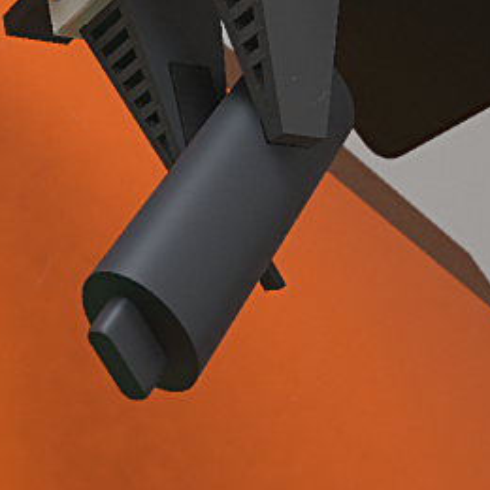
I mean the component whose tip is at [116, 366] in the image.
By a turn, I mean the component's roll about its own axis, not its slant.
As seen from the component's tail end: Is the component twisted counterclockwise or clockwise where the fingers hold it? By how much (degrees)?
19.9° counterclockwise

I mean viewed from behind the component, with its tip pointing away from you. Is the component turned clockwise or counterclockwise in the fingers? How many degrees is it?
19.9° counterclockwise

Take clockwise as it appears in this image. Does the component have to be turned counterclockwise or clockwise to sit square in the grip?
counterclockwise
